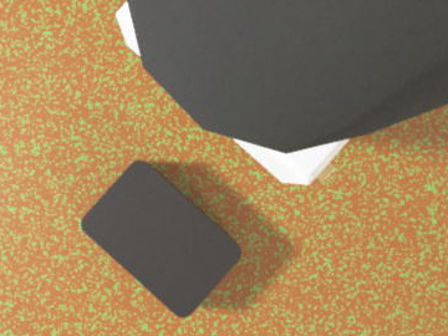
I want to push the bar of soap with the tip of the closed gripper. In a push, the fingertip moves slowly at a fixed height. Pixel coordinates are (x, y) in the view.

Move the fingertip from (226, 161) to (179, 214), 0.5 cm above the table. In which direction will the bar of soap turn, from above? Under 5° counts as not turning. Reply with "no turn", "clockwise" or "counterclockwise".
no turn
